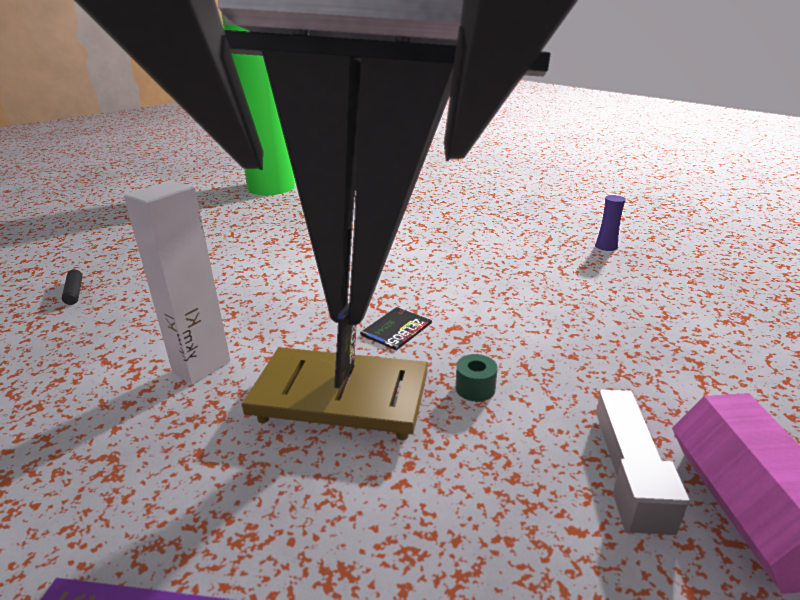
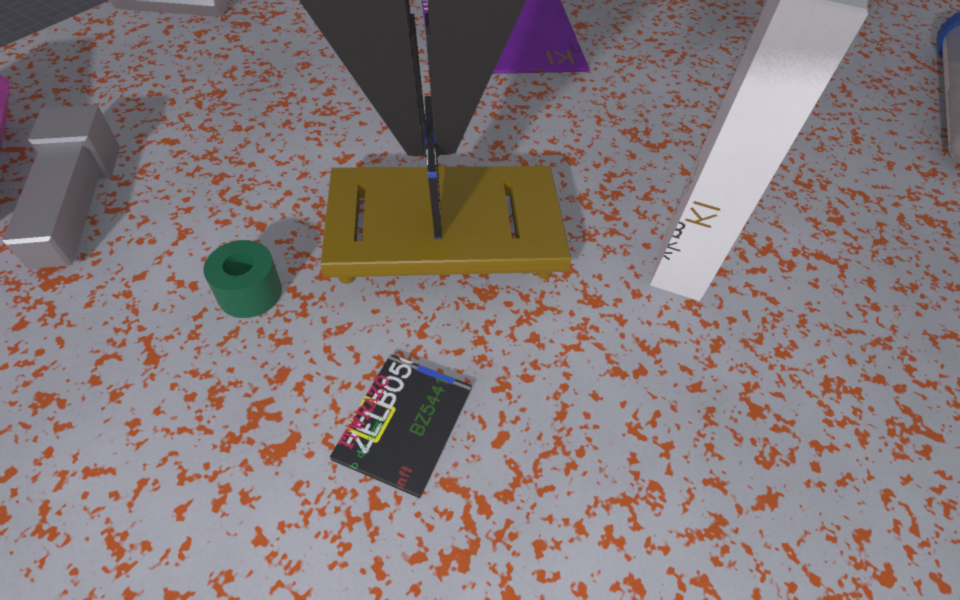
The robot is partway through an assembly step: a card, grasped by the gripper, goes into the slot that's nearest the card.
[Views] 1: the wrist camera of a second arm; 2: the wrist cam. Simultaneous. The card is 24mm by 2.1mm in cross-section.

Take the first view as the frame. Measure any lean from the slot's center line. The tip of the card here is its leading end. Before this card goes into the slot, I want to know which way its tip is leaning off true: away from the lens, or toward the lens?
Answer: Toward the lens
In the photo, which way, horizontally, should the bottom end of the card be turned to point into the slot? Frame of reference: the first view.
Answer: Right
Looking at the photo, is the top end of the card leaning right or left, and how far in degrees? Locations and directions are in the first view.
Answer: Right, 7°
